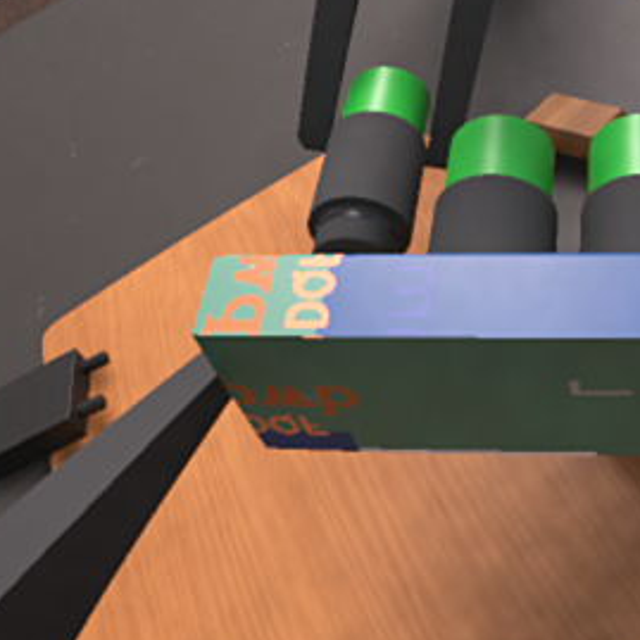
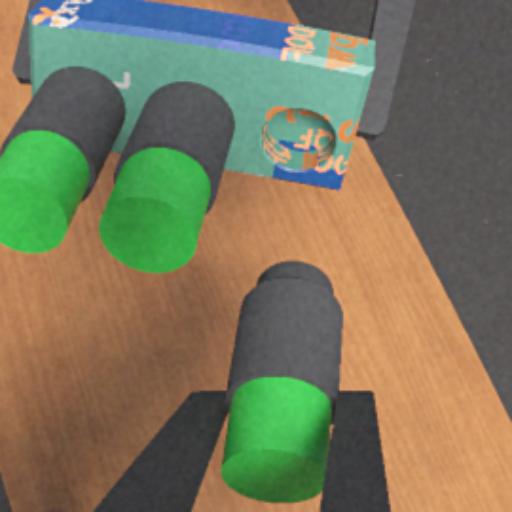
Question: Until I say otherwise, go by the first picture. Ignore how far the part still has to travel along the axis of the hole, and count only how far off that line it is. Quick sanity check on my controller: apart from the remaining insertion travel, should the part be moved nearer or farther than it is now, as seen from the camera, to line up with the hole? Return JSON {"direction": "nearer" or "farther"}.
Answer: {"direction": "nearer"}
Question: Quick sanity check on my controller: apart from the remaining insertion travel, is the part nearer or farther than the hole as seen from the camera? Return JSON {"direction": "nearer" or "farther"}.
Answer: {"direction": "farther"}
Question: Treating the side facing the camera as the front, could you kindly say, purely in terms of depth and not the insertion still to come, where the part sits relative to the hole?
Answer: Behind it
